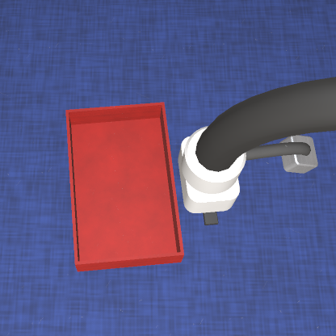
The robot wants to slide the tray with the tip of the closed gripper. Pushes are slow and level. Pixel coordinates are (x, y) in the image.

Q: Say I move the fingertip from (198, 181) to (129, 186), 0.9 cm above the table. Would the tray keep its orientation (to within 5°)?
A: Yes
